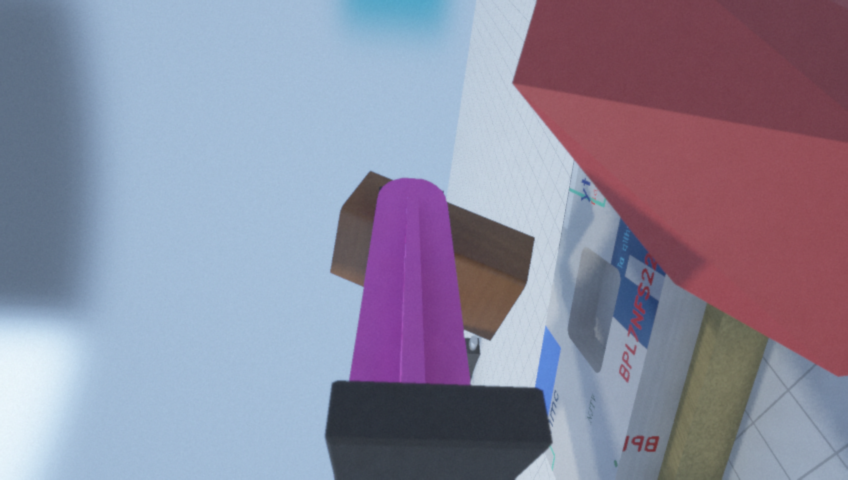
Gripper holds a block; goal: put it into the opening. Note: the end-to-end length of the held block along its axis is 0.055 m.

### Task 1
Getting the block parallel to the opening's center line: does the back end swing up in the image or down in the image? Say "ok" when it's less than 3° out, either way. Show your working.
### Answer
Leading end at (512, 289)
50 mm back along its center line: (363, 228)
If it were straight, that would be at (348, 281)
The difference has a component of 55.2 px up in the image
At about 3.24 px/mm, that's 55.2 / 3.24 = 17.0 mm
Its back end leans asin(17.0 / 50) = 20° that way, so its leading end points down in the image
So: down
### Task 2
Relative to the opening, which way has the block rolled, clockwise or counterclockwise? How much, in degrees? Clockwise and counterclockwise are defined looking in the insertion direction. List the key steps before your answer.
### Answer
Across its leading end, its midline runs from (495, 317) to (531, 258)
Matched to the opening, that would run from (493, 329) to (532, 247)
So it's rolled about 26° clockwise
So: 26° clockwise
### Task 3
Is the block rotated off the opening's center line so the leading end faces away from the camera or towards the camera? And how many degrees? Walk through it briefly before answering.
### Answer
If it were straight, the block would be seen about 74° from end-on
It's seen about 80° from end-on
Its back end leans 80 - 74 = 6° away from the camera, so its leading end points towards the camera
So: 6° towards
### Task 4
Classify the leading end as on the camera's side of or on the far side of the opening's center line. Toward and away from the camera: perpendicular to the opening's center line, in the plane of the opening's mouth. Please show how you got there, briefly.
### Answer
Leading end at (512, 289), opening at (590, 306)
Gap along the axis ≈ 21.6 mm
Pushed straight in, it lands at (580, 293)
Its miss has a component of 10.4 px away from the camera
Scale that way ≈ 1.49 px/mm
Offset = 10.4 / 1.49 = 7.0 mm
So: far side
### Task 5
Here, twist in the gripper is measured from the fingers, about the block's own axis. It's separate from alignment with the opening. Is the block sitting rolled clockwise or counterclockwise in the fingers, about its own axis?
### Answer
counterclockwise
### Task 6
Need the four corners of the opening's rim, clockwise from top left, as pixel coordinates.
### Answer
(583, 243), (622, 272), (599, 377), (566, 333)
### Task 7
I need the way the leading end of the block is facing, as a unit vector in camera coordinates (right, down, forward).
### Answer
[0.92, 0.38, -0.07]
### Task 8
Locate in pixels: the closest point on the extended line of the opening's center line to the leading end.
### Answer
(518, 303)
